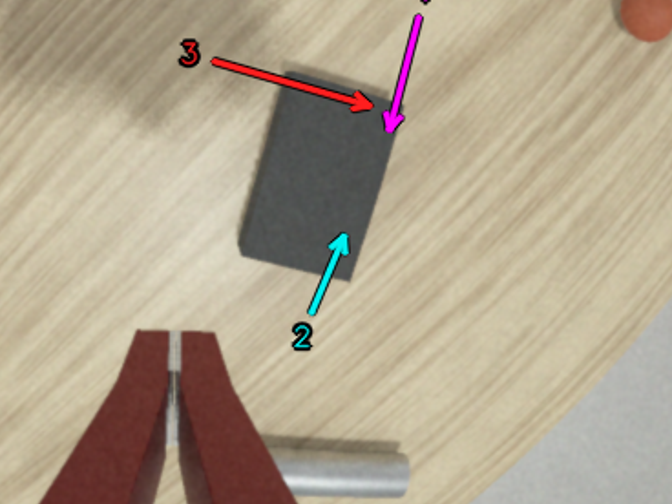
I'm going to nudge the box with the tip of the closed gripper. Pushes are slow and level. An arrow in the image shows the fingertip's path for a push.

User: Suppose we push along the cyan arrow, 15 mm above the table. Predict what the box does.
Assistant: It slides, and turns counterclockwise by about 15° (seen from above).

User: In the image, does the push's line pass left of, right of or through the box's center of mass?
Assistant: Right of it

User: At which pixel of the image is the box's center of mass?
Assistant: (319, 176)

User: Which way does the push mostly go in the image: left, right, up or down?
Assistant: up

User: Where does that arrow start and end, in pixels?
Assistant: From (311, 312) to (344, 236)
